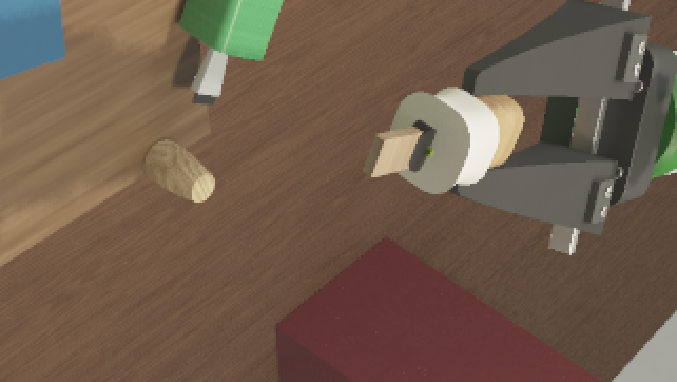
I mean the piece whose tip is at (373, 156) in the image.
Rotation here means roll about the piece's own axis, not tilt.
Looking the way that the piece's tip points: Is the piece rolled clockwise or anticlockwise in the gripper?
Anticlockwise
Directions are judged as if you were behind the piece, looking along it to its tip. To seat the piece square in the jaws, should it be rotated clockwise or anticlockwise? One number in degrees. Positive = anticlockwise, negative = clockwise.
-16
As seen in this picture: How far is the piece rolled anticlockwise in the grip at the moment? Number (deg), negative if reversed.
-16
